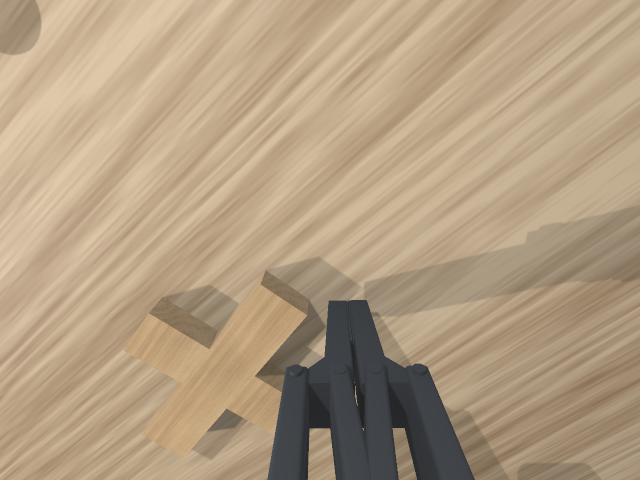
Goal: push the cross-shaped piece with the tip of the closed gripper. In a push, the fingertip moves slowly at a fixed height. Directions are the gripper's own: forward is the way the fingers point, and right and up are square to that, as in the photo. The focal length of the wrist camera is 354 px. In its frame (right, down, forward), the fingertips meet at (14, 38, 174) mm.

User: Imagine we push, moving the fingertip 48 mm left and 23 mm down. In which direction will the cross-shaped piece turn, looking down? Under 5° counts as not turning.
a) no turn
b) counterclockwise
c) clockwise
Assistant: b

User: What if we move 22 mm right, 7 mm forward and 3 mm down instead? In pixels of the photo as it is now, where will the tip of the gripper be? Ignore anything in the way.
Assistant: (389, 315)

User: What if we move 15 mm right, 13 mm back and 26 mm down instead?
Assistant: (380, 379)

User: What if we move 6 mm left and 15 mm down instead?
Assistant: (335, 343)
